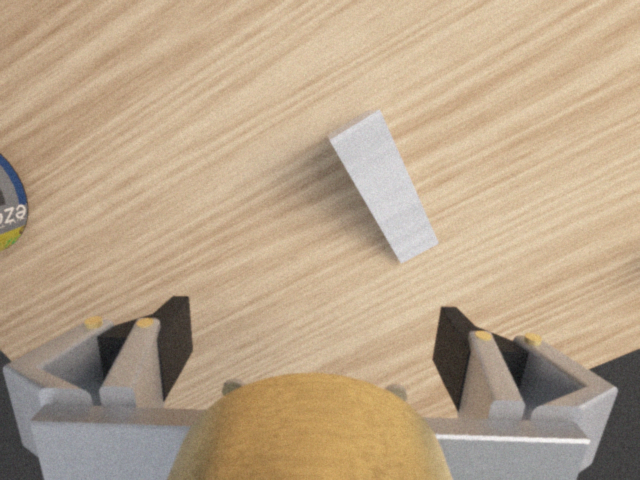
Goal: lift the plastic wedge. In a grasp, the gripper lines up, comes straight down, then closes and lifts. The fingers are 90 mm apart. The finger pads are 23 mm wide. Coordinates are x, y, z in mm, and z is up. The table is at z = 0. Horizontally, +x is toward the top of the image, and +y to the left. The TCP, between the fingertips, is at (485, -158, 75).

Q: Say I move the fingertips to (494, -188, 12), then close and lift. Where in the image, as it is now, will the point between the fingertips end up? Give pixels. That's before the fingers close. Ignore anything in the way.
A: (373, 248)

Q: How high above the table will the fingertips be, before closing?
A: 12 mm

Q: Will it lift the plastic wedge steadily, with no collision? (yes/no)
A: no
